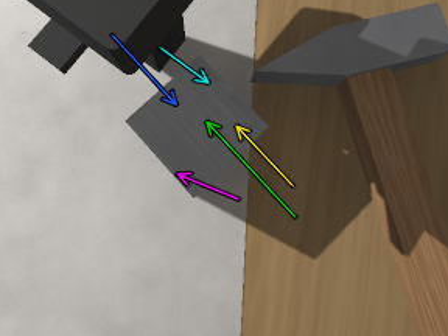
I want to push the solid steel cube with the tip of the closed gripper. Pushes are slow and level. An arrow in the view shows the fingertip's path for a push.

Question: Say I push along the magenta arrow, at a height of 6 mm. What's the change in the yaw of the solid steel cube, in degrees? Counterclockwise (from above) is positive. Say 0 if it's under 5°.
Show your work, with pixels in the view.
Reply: The push goes from [238, 199] to [178, 174].
In the view, it goes mostly left.
The center of mass is at [197, 129].
The push's line passes below the center of mass.
Pushing left, below the center of mass, turns it clockwise.
Answer: -31
